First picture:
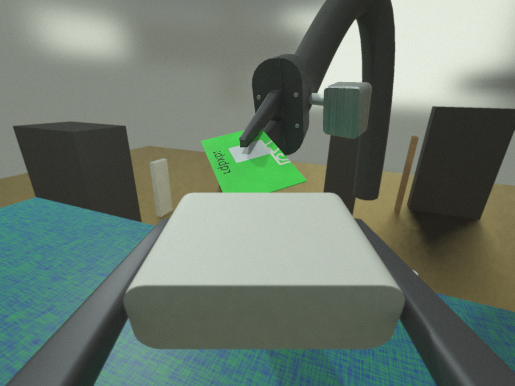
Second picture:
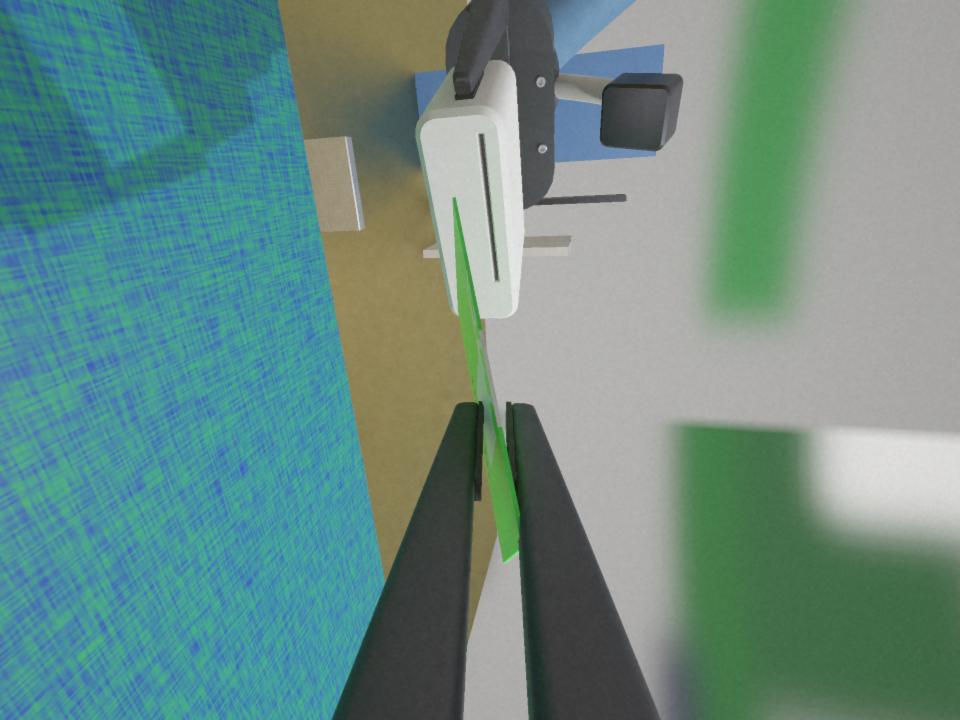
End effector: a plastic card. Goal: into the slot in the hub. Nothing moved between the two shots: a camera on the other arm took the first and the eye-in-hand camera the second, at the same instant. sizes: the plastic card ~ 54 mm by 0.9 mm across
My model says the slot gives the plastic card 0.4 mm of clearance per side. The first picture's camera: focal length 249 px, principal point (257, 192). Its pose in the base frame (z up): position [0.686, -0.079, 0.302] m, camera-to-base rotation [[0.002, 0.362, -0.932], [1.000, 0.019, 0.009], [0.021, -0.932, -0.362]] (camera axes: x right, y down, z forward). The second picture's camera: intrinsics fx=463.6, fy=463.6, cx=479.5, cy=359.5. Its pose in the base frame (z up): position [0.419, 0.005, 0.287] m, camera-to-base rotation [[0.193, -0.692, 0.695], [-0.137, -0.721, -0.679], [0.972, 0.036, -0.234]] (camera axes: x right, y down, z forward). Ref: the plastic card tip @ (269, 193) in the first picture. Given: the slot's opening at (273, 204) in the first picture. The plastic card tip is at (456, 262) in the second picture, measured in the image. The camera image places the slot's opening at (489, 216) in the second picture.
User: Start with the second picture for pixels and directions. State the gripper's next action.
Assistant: Swing the plastic card's back end 20° left and 16° to the near side, pivoting on its tip. Twist it 7° counterclockwise, as seen from its back end. Move the plastic card 6.9 mm right and 3.1 mm to the near side. Then push it straight in.

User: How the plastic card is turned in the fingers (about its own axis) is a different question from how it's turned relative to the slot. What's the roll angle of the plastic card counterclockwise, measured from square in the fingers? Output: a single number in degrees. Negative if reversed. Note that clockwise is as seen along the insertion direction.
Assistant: -1
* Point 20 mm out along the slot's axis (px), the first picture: (271, 187)
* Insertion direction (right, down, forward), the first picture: [0.00, 0.44, -0.90]
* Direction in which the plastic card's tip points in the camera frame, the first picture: [0.36, 0.61, -0.71]
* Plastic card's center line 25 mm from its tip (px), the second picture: (469, 331)
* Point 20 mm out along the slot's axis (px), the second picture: (483, 245)
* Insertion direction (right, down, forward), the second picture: [0.11, -0.69, 0.71]
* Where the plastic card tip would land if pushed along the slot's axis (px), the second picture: (468, 219)
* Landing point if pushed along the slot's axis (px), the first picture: (271, 216)
